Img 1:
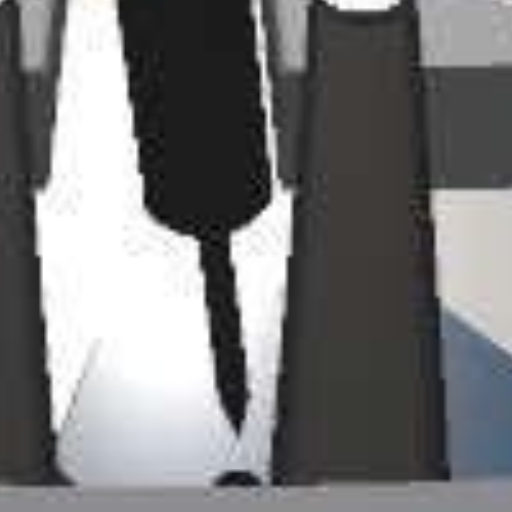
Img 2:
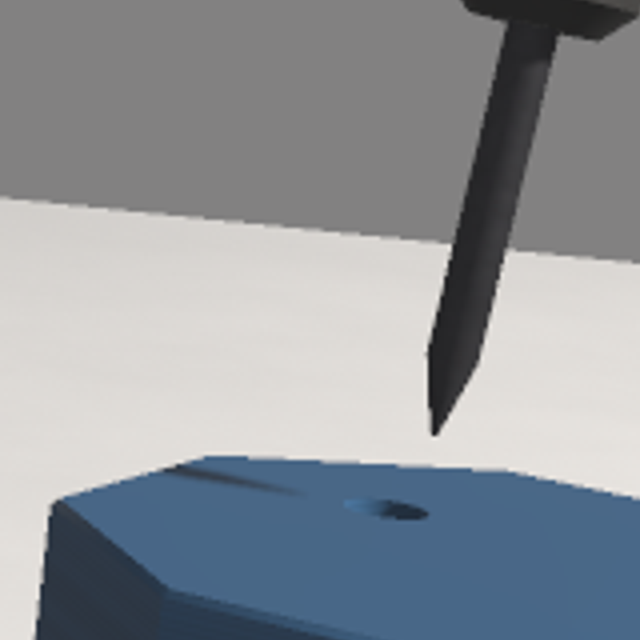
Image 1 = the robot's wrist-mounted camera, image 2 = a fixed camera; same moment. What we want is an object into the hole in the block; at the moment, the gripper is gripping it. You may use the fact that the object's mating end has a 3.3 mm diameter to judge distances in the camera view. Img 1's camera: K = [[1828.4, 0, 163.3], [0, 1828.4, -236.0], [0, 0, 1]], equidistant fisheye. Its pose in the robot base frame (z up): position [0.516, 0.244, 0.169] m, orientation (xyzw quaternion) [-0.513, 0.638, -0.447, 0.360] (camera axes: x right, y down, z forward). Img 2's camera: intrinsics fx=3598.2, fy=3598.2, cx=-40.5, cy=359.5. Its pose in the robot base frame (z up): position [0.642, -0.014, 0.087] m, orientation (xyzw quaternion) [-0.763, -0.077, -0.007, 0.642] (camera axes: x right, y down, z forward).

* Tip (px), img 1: (238,435)
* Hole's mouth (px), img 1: (238,487)
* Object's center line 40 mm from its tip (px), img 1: (194,82)
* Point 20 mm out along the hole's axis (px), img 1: (242,334)
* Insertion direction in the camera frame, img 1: [0.00, 0.94, 0.34]
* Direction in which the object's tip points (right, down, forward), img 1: [0.12, 0.96, 0.26]
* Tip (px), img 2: (433,435)
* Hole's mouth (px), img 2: (386,509)
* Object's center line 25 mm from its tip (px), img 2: (530,38)
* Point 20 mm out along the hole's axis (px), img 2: (429,191)
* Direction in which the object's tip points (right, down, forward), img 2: [-0.22, 0.97, 0.09]
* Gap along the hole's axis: 5.1 mm
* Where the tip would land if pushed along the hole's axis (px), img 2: (422,515)
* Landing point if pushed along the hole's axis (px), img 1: (237,472)
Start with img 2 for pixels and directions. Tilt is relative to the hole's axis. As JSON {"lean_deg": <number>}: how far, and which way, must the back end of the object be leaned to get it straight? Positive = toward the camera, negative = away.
{"lean_deg": 6}
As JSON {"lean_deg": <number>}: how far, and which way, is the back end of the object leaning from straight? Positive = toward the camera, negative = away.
{"lean_deg": -6}
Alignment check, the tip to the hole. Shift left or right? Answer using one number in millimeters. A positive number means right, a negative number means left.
-2.3
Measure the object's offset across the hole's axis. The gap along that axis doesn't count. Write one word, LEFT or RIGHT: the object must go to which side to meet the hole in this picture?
LEFT
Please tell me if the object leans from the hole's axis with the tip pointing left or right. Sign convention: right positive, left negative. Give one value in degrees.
-6
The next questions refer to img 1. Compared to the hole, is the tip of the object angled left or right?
Right.
